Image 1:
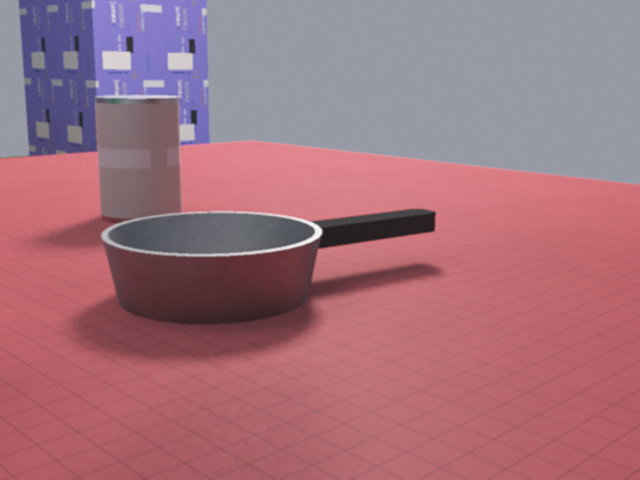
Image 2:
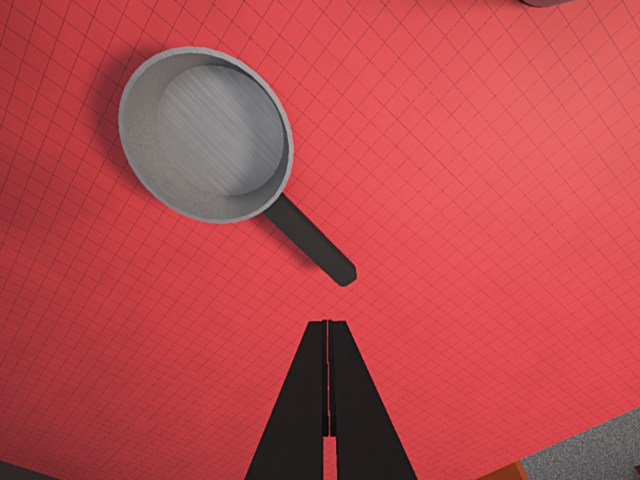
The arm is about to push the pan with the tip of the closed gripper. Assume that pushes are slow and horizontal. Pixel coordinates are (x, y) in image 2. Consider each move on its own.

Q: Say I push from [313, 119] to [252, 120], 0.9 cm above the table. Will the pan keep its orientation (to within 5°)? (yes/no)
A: no

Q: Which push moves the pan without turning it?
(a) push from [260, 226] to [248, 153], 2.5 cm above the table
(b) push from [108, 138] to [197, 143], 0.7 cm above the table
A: (b)

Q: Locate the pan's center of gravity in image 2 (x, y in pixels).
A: [226, 147]

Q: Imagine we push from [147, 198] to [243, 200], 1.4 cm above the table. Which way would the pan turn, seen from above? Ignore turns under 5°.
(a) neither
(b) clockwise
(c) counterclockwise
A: c

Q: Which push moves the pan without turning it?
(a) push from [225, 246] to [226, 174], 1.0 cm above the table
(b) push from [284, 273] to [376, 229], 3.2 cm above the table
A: (a)

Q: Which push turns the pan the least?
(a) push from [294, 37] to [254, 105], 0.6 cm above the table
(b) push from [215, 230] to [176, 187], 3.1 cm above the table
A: (a)

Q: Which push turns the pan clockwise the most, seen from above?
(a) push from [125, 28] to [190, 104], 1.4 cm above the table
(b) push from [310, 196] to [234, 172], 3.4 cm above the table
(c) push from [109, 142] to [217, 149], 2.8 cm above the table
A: (b)
